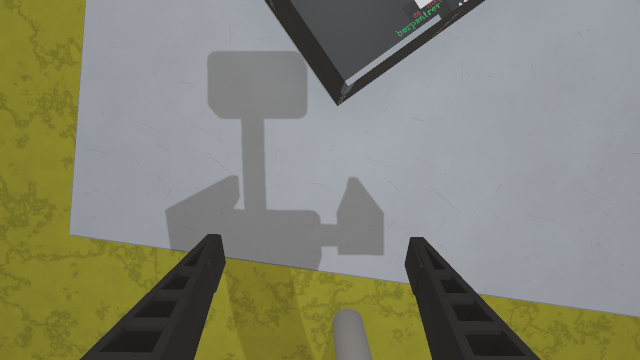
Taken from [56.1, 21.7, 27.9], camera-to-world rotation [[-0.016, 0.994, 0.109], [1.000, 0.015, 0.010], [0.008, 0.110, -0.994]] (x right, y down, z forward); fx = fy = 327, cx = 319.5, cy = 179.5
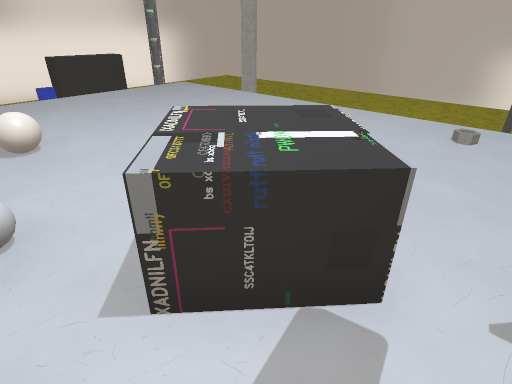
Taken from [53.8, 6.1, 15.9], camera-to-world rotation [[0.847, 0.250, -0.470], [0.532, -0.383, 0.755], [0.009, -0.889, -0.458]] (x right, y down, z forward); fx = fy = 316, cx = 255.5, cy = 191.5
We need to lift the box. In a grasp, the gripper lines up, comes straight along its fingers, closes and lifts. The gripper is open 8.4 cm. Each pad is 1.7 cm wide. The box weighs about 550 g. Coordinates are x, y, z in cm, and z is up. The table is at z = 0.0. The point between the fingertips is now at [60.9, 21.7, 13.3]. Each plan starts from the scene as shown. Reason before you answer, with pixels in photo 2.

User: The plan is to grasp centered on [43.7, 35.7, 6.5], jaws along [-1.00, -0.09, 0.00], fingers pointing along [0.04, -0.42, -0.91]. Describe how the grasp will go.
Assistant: Open fingertips: [288, 131] and [371, 143]
Their height above the table: 6.5 cm
Way in: clear.
The fingers overlap it by 1.6 cm from their tips.
They meet a corner or a slope.
That's too steep for friction to hold.
Answer: It slips out as the fingers close.

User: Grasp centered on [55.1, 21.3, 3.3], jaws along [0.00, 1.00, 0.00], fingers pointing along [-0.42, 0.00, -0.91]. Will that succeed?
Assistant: Open fingertips: [416, 362] and [436, 256]
Their height above the table: 3.3 cm
Way in: clear.
Between the pads: nothing. They close 1.7 cm to the side of it.
Answer: No
